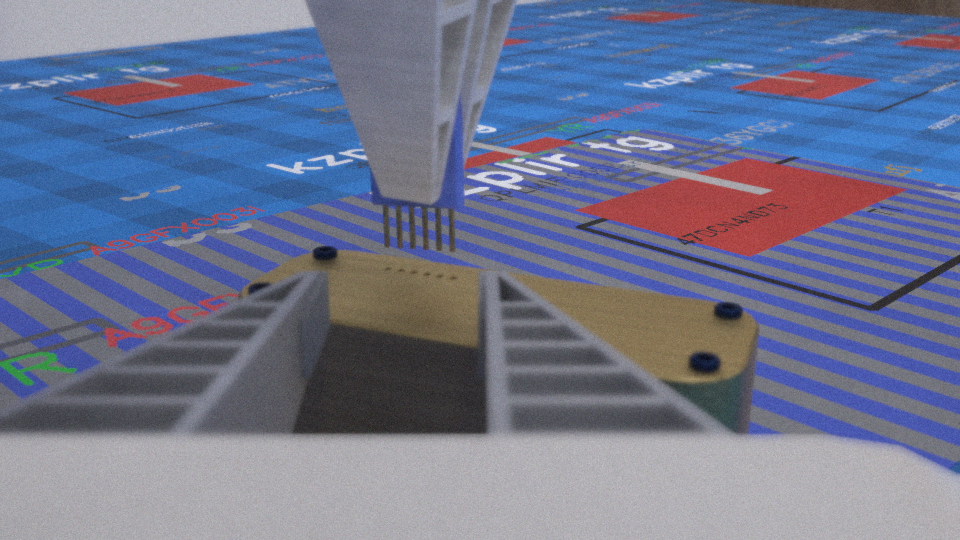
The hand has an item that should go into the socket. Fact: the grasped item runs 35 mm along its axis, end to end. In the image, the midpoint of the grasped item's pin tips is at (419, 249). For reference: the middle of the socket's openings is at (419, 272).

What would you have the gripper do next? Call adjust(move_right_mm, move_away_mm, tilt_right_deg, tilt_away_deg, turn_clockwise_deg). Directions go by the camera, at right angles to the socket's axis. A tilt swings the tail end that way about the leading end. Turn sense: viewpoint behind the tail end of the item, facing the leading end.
adjust(0.0, -0.1, 1, -6, 0)

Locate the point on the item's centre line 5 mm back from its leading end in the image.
(418, 221)

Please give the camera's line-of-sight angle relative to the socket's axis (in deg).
70 degrees

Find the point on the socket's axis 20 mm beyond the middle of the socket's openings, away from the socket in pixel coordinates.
(418, 163)

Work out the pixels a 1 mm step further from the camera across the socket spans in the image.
1.9

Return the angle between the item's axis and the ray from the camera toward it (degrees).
77 degrees

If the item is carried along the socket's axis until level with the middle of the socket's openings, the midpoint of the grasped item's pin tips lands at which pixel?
(419, 272)

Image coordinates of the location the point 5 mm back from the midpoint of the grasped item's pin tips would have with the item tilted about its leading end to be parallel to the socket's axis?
(419, 221)
